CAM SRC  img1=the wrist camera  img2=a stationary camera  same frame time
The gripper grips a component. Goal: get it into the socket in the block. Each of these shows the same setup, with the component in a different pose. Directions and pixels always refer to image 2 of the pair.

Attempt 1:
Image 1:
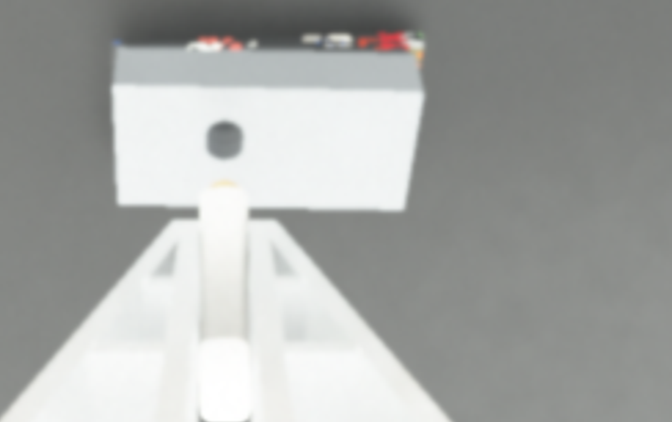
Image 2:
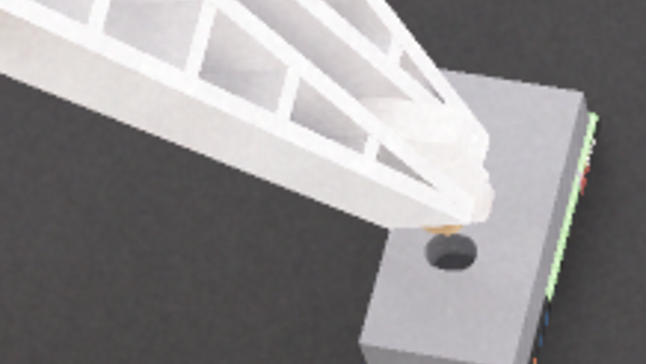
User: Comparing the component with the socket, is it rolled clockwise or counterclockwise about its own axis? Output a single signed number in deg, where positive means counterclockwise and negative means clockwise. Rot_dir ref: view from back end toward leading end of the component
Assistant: 3

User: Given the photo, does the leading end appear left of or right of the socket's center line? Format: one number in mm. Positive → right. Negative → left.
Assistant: 0.3

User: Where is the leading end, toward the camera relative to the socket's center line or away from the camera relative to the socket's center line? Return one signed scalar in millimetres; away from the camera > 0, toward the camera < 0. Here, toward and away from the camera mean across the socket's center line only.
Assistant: -0.2

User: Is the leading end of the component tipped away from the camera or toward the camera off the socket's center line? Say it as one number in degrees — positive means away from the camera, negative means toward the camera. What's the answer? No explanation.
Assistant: 0

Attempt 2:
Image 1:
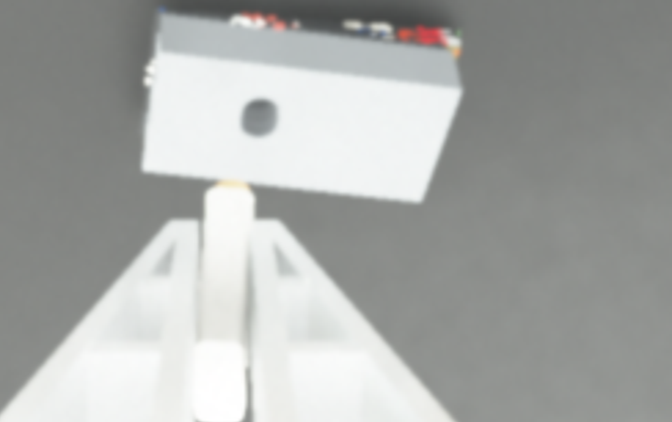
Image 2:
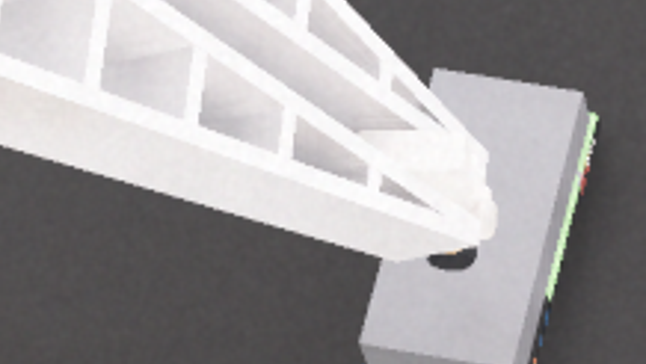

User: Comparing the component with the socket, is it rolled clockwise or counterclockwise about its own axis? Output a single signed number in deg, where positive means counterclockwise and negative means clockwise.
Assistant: 9

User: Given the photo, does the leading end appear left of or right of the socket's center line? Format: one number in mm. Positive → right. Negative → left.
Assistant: 0.1

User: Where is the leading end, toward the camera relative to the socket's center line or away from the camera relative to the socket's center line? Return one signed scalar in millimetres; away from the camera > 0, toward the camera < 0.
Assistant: -4.4

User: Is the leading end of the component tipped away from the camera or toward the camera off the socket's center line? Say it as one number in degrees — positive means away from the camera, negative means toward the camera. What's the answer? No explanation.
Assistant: 2
